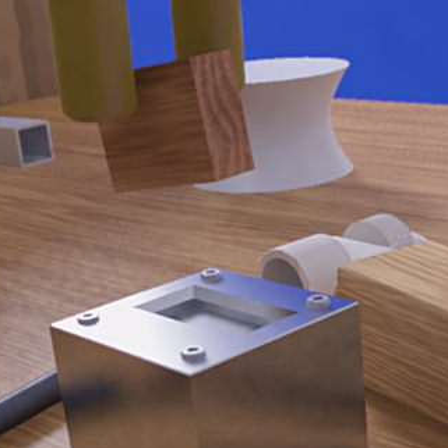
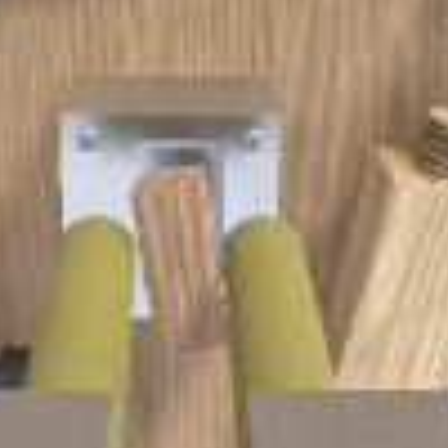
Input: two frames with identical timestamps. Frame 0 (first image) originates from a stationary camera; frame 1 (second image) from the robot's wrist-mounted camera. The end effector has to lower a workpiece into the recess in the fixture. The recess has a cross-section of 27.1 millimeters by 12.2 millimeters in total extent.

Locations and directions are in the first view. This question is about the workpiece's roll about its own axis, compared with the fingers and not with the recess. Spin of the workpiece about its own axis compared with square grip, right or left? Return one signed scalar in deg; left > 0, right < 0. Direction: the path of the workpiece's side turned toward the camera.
-9
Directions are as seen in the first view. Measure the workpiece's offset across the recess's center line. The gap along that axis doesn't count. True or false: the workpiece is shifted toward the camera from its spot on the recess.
False
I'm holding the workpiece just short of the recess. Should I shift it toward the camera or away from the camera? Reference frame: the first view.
I should shift it toward the camera.
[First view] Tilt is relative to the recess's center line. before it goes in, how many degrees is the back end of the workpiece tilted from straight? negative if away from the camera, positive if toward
-6°
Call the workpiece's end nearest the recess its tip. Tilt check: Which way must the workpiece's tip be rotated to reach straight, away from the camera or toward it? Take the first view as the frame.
The tip must be rotated 6° away from the camera.
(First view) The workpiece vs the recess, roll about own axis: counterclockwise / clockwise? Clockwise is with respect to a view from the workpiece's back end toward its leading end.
Counterclockwise
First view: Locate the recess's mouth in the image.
(212, 309)
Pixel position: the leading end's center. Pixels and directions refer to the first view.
(183, 181)
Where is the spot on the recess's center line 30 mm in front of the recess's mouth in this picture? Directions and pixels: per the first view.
(195, 156)
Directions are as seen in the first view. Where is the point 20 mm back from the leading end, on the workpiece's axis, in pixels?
(159, 73)
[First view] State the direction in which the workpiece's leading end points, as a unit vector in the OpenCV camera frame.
[0.19, 0.94, 0.27]
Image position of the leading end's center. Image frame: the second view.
(181, 243)
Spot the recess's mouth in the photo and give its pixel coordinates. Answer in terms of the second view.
(182, 219)
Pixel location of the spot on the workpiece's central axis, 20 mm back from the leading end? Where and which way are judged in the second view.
(180, 269)
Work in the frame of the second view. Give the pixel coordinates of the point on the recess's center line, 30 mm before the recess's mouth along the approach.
(181, 277)
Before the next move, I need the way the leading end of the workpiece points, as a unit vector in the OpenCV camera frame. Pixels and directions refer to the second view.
[0.01, -0.22, 0.97]
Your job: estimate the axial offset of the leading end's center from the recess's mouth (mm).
24.8 mm
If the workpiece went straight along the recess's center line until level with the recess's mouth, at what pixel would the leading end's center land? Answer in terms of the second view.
(181, 198)
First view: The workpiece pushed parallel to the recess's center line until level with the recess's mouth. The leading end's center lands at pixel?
(198, 305)
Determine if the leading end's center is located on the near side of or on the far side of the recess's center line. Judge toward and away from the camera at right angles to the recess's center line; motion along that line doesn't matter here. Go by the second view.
Near side
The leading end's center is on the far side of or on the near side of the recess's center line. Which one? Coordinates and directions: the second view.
Near side
